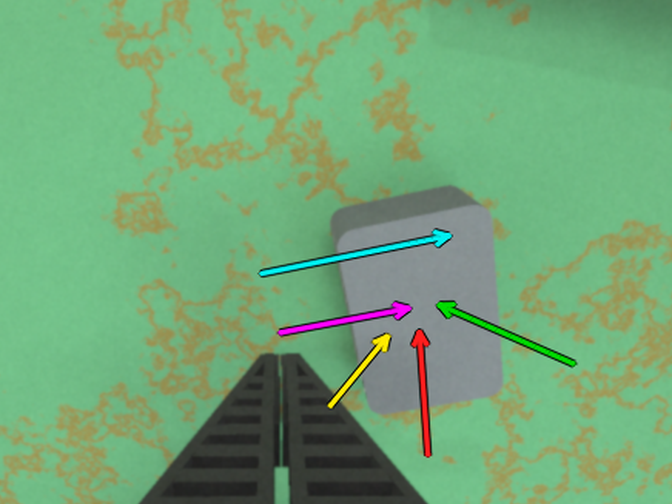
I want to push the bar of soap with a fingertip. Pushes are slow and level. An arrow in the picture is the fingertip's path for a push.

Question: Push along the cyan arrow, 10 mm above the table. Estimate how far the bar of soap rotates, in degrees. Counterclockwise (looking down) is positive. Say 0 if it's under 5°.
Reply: -49
